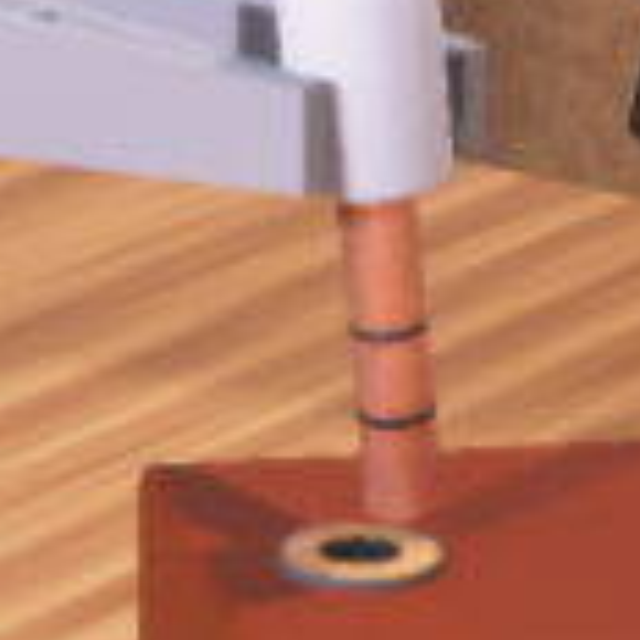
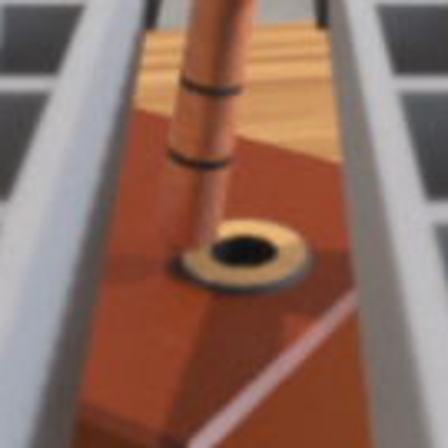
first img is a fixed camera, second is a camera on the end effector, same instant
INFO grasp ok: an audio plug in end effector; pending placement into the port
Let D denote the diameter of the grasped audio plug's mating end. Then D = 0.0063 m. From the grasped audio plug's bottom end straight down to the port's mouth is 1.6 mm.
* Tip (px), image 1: (405, 514)
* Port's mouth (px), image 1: (360, 551)
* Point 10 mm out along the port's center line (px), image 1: (364, 432)
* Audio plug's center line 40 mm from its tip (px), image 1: (362, 51)
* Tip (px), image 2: (185, 240)
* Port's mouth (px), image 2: (244, 251)
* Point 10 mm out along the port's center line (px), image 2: (243, 156)
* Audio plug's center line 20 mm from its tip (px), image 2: (216, 50)
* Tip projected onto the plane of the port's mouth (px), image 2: (185, 255)
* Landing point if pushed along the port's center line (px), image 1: (405, 532)

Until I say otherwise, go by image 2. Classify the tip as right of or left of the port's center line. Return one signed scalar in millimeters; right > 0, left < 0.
-6

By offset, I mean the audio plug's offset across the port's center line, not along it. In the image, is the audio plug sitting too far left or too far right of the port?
Left

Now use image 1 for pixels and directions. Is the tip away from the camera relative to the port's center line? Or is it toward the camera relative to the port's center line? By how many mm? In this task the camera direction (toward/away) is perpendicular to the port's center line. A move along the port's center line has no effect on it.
Away, 5 mm
